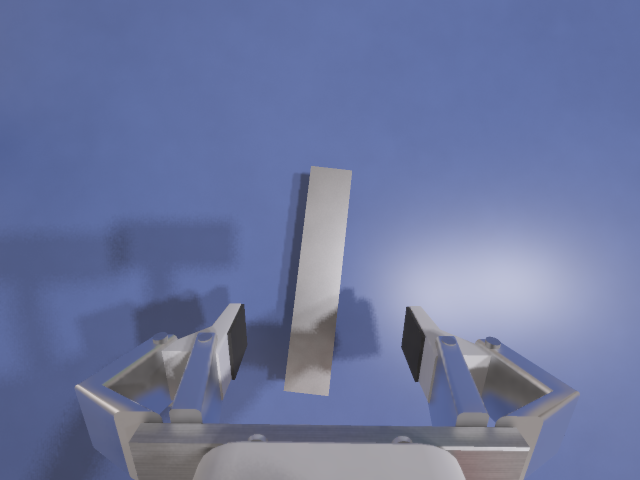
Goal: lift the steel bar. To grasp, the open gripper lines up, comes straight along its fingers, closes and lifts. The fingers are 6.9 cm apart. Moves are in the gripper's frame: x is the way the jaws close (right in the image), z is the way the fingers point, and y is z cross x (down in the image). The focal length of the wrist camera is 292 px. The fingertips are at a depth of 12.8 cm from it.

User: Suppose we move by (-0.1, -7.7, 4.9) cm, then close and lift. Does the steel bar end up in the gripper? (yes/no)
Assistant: no

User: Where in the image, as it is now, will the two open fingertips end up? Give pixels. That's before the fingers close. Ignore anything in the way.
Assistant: (257, 138) and (392, 140)

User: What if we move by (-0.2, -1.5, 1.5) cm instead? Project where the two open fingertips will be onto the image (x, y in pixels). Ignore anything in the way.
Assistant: (246, 278) and (393, 280)

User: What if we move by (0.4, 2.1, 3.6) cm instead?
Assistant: (269, 318) and (388, 320)

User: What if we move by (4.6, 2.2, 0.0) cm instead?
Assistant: (349, 366) and (498, 368)

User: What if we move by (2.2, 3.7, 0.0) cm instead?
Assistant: (297, 391) and (441, 393)

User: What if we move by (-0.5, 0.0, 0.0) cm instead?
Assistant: (235, 324) and (392, 326)
